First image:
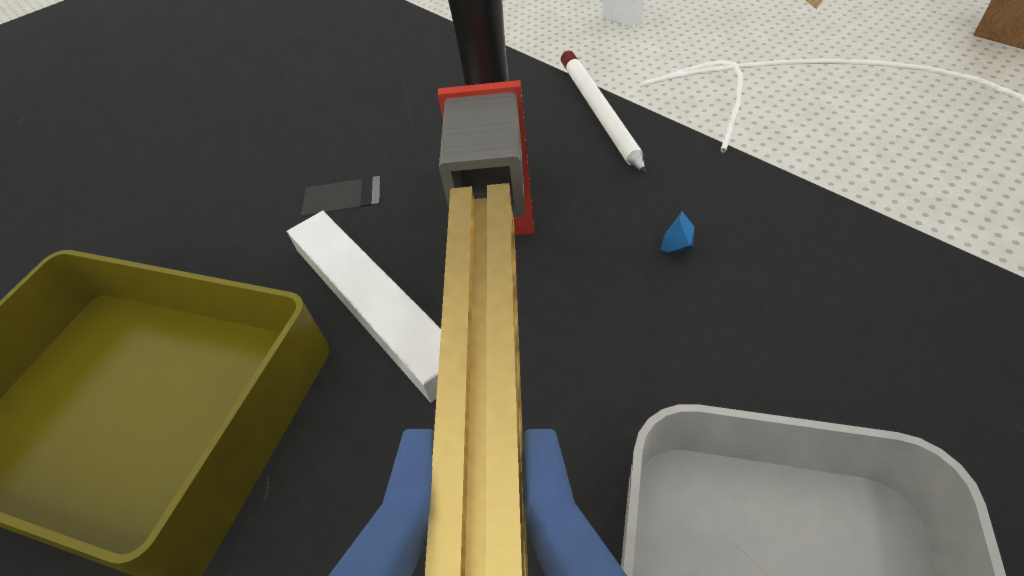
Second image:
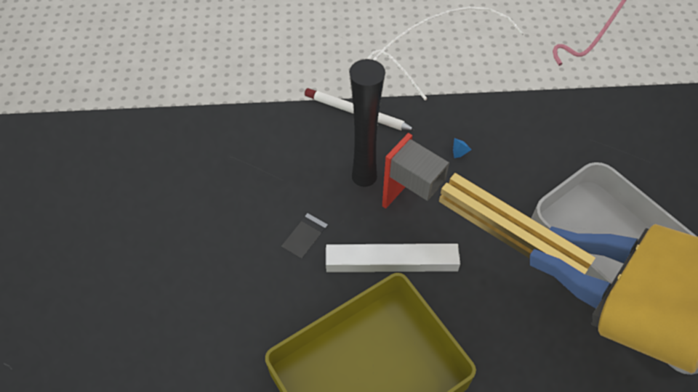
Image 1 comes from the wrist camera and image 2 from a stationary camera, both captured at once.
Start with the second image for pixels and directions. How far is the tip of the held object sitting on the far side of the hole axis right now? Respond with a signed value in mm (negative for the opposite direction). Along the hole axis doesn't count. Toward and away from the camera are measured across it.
-0.2
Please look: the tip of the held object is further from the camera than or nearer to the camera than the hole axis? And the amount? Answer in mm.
nearer, 0.2 mm
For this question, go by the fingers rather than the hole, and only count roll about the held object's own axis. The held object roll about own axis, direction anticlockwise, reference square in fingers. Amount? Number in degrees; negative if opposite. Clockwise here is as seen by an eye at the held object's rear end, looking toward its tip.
+8.0
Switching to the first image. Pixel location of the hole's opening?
(483, 191)
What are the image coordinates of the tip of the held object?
(483, 207)
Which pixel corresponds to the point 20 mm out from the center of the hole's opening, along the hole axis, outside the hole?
(483, 230)
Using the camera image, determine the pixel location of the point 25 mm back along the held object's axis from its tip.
(482, 259)
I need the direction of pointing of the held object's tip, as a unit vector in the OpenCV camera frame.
[-0.02, -0.76, 0.64]
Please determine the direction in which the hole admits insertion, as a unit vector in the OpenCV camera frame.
[-0.02, -0.77, 0.64]
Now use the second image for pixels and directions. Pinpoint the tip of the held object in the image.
(447, 187)
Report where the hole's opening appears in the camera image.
(438, 181)
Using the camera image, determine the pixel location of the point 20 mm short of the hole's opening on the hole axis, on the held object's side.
(457, 194)
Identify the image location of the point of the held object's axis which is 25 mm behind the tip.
(472, 202)
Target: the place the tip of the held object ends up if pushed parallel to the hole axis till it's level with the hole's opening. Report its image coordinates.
(438, 181)
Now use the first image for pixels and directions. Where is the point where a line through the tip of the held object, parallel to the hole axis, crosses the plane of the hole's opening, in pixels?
(483, 190)
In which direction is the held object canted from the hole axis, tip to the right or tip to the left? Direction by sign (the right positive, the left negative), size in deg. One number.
0.0
